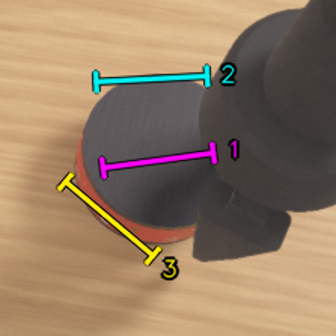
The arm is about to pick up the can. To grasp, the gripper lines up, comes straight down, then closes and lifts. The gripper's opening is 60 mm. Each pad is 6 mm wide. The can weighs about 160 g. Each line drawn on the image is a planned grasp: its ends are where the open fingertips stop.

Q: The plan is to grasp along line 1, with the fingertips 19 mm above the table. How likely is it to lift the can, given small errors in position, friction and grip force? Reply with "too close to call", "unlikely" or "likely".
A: unlikely
